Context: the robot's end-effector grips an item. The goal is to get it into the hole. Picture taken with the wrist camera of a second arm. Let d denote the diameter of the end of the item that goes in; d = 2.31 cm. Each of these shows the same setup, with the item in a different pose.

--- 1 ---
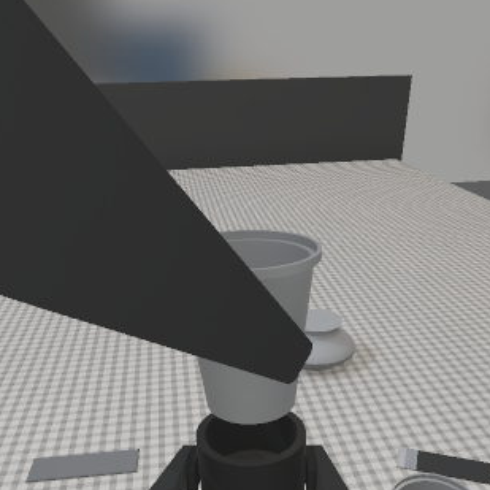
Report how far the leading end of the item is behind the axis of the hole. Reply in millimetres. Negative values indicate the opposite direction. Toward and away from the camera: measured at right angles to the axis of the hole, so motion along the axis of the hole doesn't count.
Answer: -0.8
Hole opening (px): (250, 431)
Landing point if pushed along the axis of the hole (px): (252, 432)
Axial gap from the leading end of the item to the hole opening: 10.7 mm

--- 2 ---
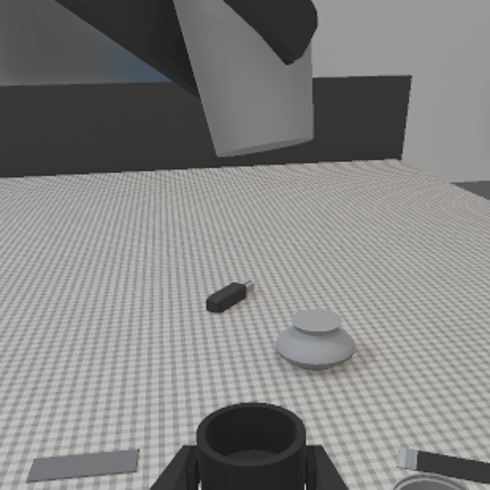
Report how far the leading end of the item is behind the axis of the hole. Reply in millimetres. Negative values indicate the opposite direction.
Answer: 18.3
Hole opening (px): (250, 431)
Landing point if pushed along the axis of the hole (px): (268, 396)
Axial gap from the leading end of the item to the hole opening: 69.0 mm

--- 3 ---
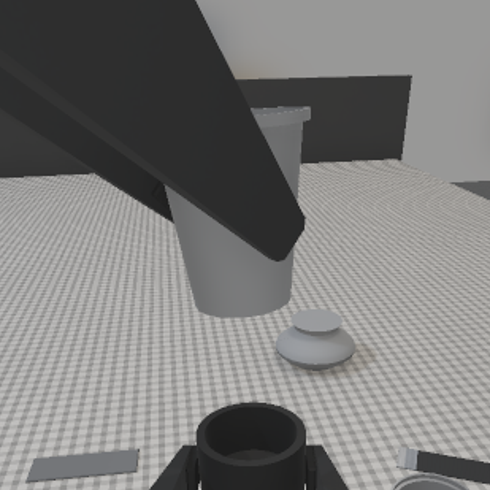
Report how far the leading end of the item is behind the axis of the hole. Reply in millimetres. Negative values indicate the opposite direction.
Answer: 2.4
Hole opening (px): (250, 431)
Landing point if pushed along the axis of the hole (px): (248, 426)
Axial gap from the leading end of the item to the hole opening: 37.2 mm

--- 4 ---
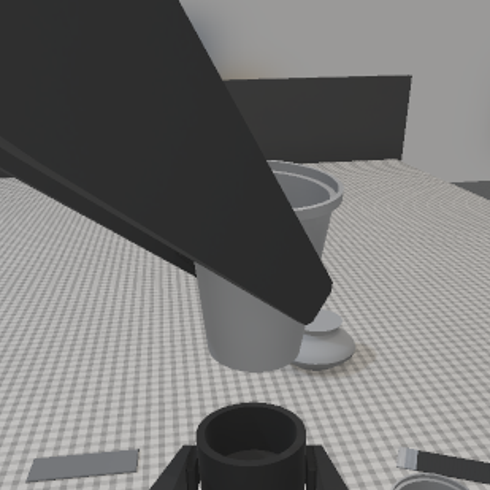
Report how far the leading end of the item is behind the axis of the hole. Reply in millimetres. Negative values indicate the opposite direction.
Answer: 1.3
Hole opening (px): (250, 431)
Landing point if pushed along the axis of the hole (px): (256, 428)
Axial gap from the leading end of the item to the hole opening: 25.4 mm

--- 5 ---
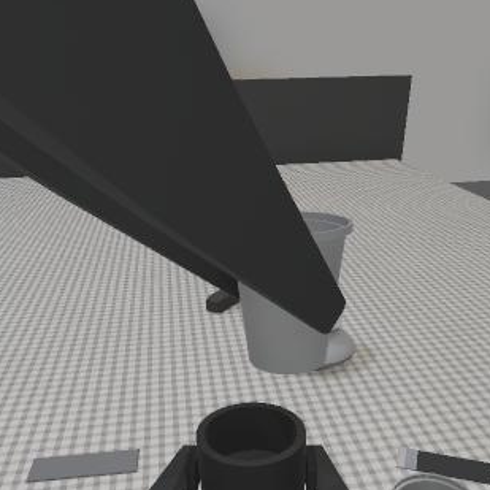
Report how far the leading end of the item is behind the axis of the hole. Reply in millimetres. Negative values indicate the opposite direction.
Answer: 23.2
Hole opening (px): (250, 431)
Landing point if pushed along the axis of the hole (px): (287, 388)
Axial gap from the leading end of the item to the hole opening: 10.7 mm

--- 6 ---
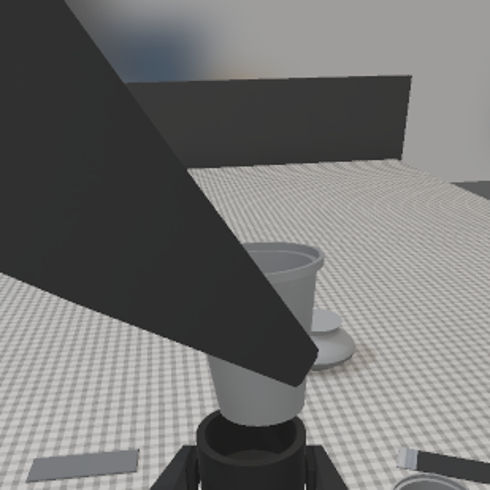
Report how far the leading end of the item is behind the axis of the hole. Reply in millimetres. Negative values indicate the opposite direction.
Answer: 2.9
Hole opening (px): (250, 431)
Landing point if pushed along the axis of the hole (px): (262, 425)
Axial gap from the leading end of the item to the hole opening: 7.0 mm

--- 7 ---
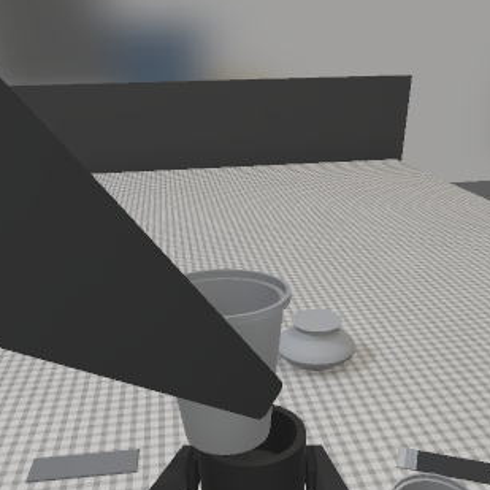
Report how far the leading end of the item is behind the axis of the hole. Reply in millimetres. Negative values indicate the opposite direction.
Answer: 1.5
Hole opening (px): (250, 431)
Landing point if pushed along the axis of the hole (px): (227, 429)
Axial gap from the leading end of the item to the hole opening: 0.2 mm

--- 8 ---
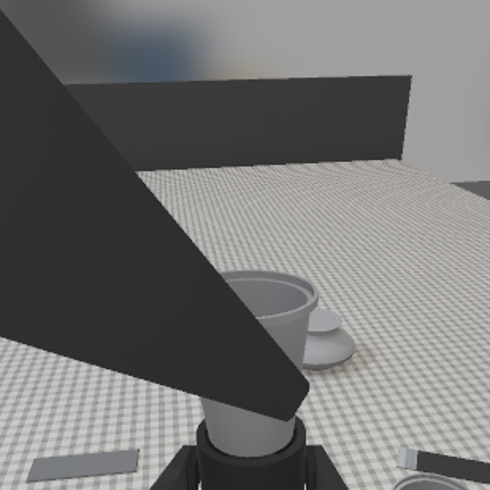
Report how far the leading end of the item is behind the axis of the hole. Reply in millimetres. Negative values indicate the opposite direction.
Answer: 0.0
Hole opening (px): (250, 431)
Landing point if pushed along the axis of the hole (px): (250, 431)
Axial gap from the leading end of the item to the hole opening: 0.2 mm
